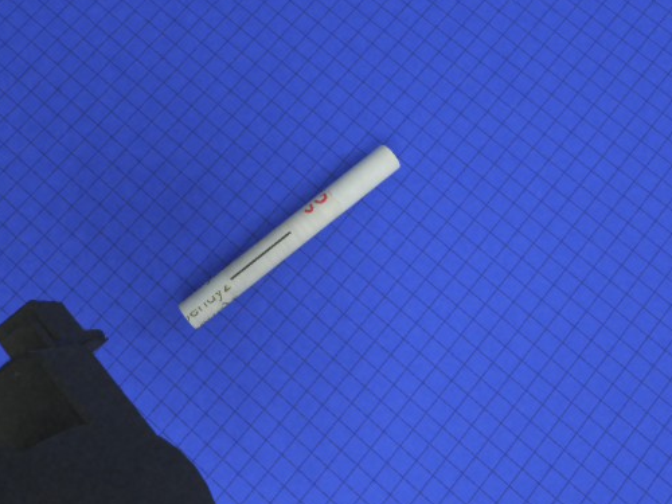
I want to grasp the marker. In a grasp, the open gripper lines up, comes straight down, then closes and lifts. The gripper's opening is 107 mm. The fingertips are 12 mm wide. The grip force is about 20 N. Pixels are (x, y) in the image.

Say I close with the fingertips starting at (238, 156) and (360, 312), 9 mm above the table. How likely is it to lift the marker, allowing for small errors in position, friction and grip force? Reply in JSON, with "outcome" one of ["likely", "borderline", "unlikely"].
{"outcome": "likely"}
